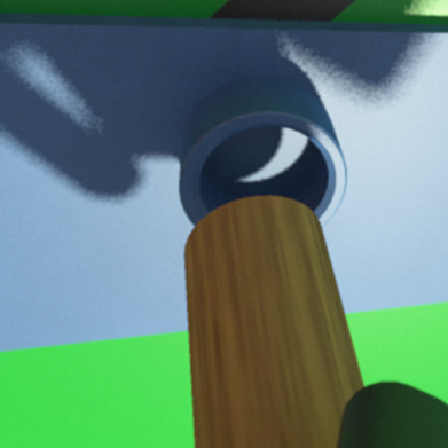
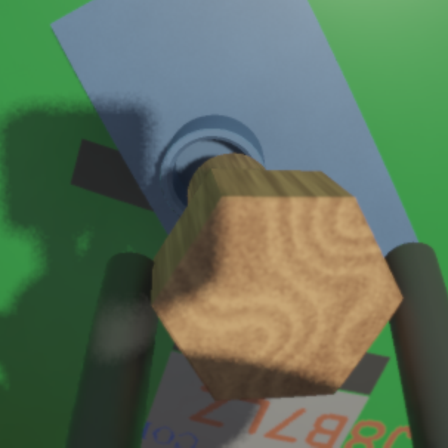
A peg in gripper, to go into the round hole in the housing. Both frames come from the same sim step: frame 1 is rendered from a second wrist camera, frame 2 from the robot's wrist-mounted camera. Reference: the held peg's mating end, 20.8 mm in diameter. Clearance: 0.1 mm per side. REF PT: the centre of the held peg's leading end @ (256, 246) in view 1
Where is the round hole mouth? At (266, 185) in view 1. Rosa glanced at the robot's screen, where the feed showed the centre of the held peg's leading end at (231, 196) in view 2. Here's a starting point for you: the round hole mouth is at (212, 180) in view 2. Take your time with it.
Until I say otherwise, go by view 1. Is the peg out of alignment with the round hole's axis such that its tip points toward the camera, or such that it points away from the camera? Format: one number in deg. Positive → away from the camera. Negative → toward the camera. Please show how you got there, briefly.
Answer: Tip at (256, 246)
30 mm back along its center line: (284, 421)
If it were straight, that would be at (271, 397)
The difference has a component of 30.2 px away from the camera
At about 5.91 px/mm, that's 30.2 / 5.91 = 5.1 mm
Its tail end leans asin(5.1 / 30) = 10° that way, so its tip points toward the camera
=> -10
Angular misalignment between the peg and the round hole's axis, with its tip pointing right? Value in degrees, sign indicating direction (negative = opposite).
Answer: -2
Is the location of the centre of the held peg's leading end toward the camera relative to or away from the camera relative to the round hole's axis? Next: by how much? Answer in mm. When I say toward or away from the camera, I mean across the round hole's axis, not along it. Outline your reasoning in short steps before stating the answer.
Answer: View 1: tip at (256, 246), round hole at (266, 185)
View 2: tip at (231, 196), round hole at (212, 180)
Let g be the gap along the axis, d the offset away from view 1's camera, and s the offset to the right in view 1
s ≈ -2.7 mm
In view 1 it looks 9.0 mm out along the axis: 0.53 g + 0.85 d + 0.02 s = 9.0
In view 2 it looks 3.3 mm out along the axis: 0.34 g - 0.6 d - 0.72 s = 3.3
Solving: g = 10.8 mm, d = 3.9 mm
=> Away, 3.9 mm
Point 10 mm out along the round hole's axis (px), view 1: (271, 219)
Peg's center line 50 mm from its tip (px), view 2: (267, 273)
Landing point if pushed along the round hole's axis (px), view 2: (231, 180)
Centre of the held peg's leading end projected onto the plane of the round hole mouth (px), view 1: (252, 208)
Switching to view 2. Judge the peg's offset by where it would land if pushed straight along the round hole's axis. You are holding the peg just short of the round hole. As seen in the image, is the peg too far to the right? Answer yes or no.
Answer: Yes
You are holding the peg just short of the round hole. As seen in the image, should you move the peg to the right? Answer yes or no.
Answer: No
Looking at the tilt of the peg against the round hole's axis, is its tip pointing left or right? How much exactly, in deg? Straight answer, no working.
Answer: Left, 6°
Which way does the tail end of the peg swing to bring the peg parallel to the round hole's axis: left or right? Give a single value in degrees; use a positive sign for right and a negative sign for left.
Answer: -6
